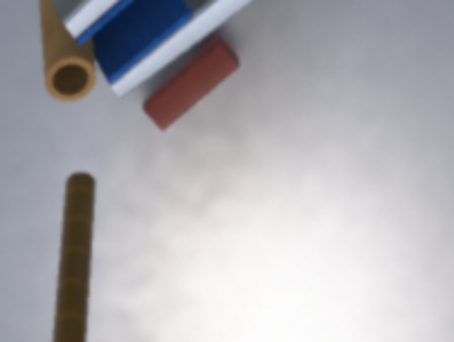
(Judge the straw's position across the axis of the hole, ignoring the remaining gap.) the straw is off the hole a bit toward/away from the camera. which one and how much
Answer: away, 5.6 mm

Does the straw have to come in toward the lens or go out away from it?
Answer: in

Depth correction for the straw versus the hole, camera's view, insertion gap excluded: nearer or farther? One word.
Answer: nearer

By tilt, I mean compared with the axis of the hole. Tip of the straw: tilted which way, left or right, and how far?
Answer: 6° to the right

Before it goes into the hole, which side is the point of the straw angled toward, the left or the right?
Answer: It's angled toward the right.

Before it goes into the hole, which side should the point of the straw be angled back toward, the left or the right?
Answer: It should be angled back toward the left.

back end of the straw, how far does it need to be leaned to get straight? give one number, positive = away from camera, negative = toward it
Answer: +4°
